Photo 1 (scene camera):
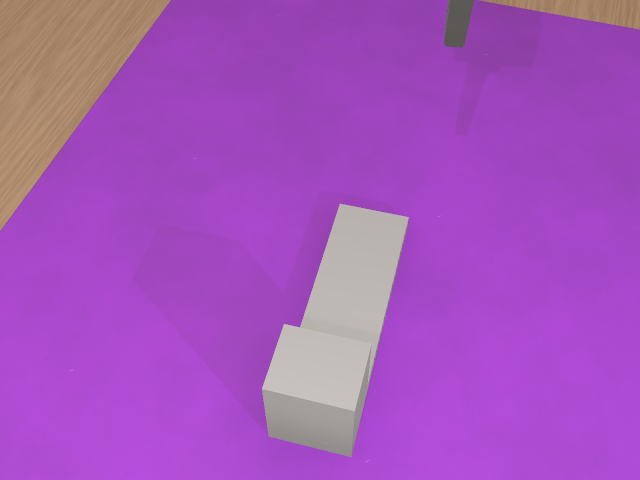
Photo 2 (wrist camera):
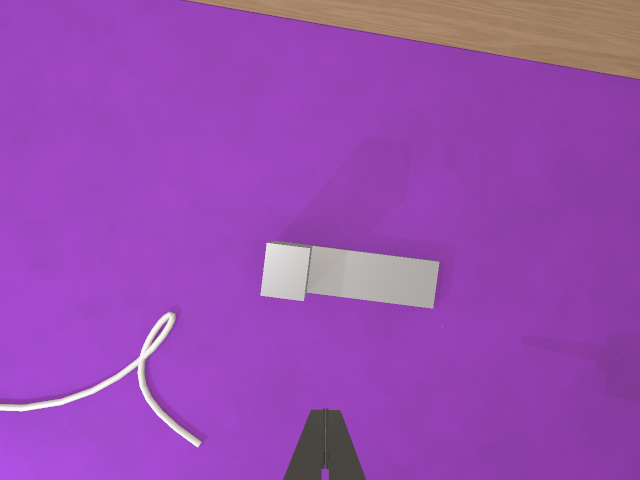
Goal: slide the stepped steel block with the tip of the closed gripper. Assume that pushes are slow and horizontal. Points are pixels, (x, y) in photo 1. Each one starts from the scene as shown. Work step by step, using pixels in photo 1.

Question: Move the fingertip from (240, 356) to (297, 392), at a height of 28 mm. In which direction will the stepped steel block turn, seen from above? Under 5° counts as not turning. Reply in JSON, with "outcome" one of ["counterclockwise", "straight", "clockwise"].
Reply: Center of mass: (332, 349)
Looking along the push, its line passes 32 mm right of the center of mass.
Pushing on the right turns it counterclockwise.
Answer: {"outcome": "counterclockwise"}

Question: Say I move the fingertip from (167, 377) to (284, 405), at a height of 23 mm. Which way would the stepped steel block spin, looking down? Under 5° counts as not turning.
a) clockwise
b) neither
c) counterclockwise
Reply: Center of mass: (332, 349)
Looking along the push, its line passes 37 mm right of the center of mass.
Pushing on the right turns it counterclockwise.
Answer: c

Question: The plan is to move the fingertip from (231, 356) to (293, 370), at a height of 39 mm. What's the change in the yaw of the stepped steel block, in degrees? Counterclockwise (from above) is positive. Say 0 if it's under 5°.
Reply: Center of mass: (332, 349)
Looking along the push, its line passes 27 mm right of the center of mass.
Pushing on the right turns it counterclockwise.
Answer: 9

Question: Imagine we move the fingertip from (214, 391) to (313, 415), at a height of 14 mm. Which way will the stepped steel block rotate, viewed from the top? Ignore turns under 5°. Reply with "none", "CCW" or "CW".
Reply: Center of mass: (332, 349)
Looking along the push, its line passes 34 mm right of the center of mass.
Pushing on the right turns it counterclockwise.
Answer: CCW

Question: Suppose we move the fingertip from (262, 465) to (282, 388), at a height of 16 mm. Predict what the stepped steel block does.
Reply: Center of mass: (332, 349)
Looking along the push, its line passes 19 mm left of the center of mass.
Pushing on the left turns it clockwise.
Answer: It slides, and turns clockwise by about 10° (seen from above).
